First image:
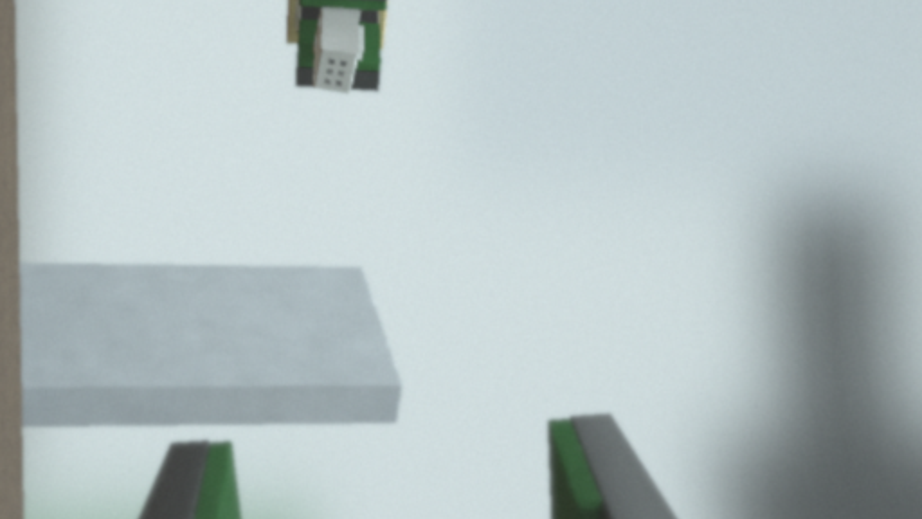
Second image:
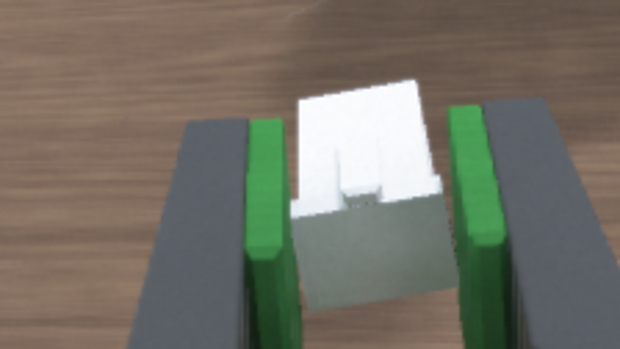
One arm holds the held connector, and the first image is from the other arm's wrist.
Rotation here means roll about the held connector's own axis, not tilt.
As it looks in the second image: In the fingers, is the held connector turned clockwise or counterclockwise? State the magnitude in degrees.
Counterclockwise, 6.8°
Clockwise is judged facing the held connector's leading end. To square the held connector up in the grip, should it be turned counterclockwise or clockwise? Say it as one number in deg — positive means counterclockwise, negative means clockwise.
6.8
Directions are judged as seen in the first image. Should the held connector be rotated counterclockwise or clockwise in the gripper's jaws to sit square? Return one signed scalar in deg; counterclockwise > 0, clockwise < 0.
6.8
